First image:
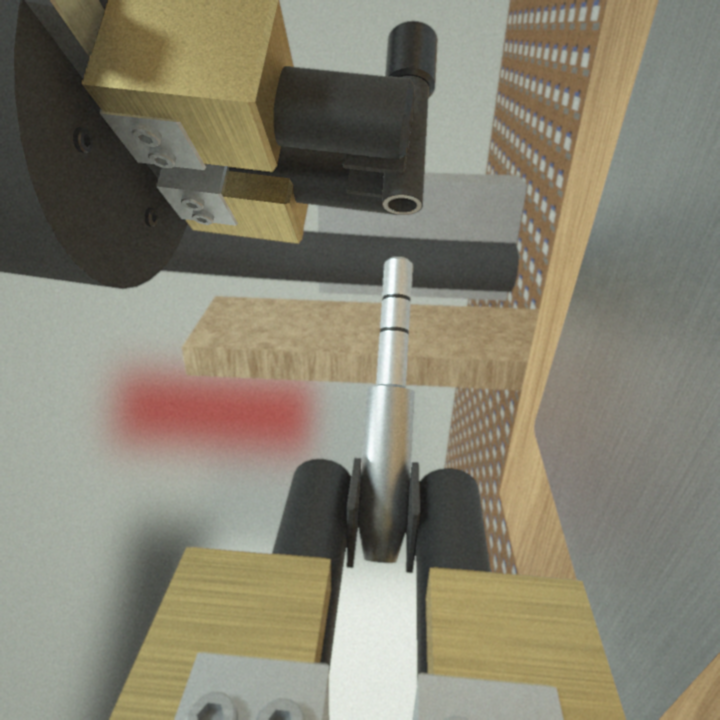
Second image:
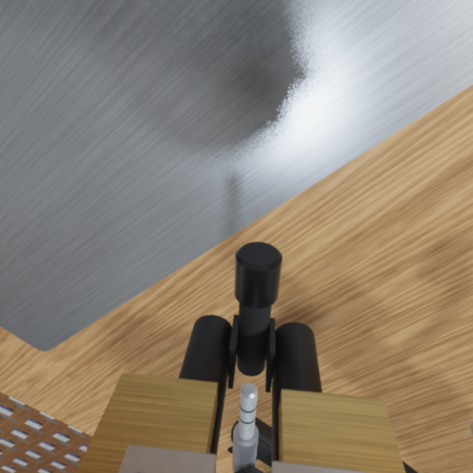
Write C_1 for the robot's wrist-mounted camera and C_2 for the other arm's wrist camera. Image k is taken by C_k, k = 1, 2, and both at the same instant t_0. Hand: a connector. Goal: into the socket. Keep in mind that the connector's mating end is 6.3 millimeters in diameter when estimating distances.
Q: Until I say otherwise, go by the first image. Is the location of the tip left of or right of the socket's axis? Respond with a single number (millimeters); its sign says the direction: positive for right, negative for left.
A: 0
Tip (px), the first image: [398, 260]
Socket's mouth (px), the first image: [402, 205]
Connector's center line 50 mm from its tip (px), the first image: [384, 485]
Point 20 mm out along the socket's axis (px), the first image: [397, 285]
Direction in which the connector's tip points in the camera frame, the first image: [0.07, -0.97, 0.22]
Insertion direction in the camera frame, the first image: [0.07, -0.97, 0.22]
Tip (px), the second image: [249, 388]
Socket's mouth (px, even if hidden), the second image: [251, 363]
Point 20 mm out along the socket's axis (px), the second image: [248, 398]
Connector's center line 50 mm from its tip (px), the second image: [244, 457]
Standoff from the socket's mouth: 14 mm
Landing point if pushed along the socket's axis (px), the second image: [251, 363]
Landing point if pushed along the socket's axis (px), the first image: [402, 205]
